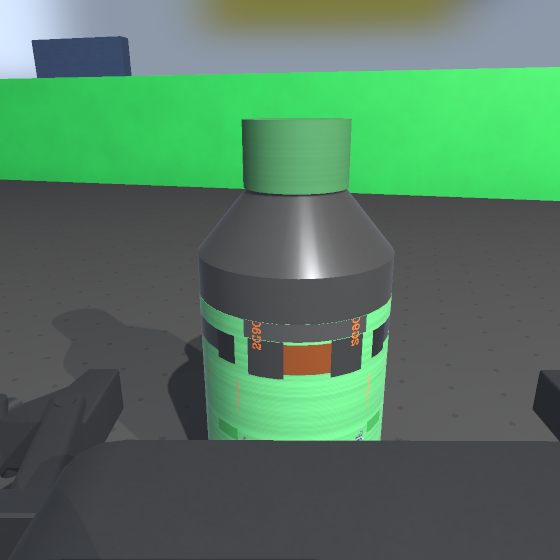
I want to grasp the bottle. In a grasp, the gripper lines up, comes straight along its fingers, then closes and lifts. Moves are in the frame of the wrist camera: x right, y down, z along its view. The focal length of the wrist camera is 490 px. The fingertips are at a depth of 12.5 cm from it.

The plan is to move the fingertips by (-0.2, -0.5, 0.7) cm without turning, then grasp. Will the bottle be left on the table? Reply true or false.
true
